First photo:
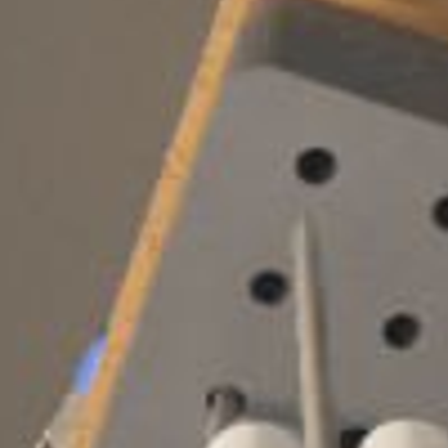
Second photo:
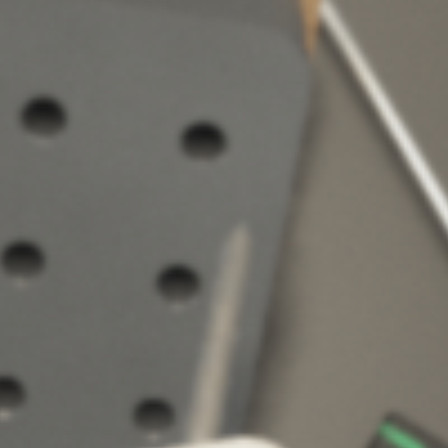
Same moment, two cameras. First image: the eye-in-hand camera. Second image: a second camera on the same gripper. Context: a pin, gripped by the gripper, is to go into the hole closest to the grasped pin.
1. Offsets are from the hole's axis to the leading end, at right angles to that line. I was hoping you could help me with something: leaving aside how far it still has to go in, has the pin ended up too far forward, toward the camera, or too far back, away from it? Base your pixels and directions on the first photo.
forward
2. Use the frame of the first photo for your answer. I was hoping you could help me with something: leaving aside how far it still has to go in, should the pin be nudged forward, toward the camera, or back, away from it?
back
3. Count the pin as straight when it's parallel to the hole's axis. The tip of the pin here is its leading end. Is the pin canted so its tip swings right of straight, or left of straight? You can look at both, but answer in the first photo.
Left
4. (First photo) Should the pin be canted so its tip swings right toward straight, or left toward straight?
Right
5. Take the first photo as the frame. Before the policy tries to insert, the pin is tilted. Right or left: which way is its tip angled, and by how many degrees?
Left, 6 degrees
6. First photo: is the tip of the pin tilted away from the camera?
no
